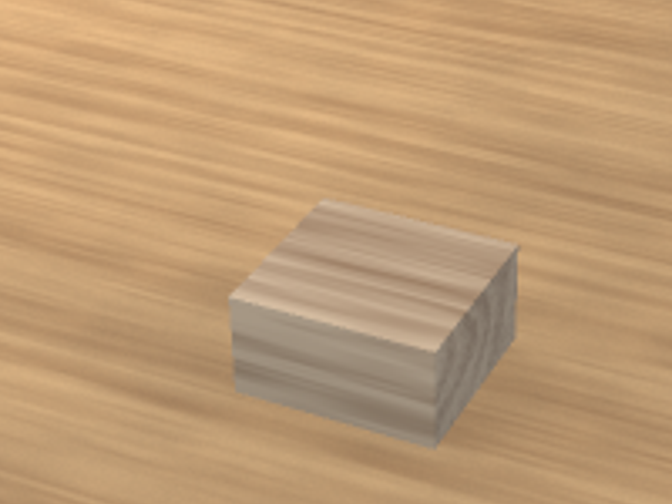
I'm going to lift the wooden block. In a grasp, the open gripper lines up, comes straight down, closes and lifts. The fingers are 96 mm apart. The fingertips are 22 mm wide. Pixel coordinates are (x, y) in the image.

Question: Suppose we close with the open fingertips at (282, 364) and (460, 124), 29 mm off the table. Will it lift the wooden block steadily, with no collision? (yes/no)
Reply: no
